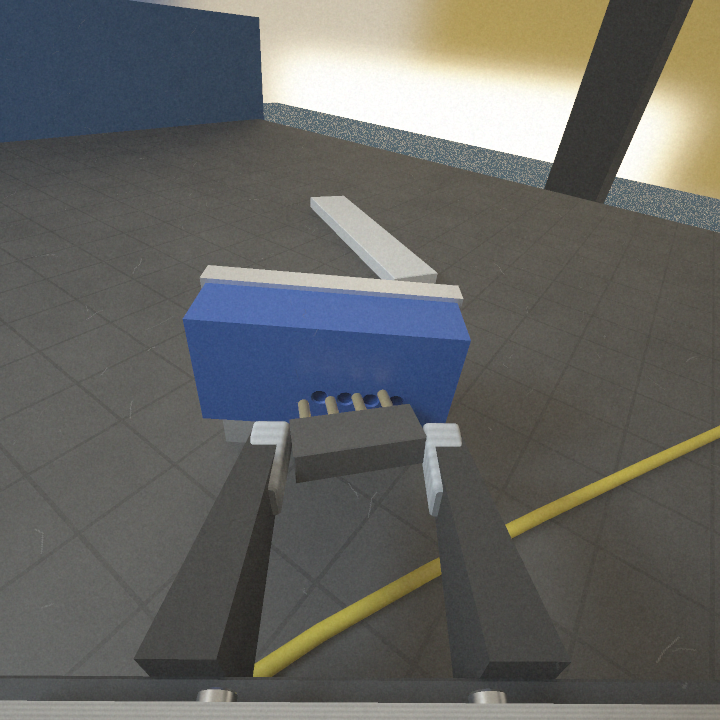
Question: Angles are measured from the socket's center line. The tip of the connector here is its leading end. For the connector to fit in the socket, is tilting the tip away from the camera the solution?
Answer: No
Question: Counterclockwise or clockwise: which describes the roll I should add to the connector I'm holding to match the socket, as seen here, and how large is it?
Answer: Clockwise, 4.3°.
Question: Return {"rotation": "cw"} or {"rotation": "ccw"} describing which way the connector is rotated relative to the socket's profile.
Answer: {"rotation": "ccw"}
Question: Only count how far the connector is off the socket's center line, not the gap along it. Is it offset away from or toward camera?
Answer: Toward
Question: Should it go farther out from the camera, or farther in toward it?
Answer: Farther out from the camera, 5 mm.
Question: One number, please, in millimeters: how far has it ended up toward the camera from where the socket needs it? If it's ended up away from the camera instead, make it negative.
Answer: +5 mm
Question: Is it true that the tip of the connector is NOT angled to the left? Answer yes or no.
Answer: no
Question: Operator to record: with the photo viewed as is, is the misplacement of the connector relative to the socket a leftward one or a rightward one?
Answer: Leftward
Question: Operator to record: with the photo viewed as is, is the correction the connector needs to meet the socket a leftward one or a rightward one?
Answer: Rightward
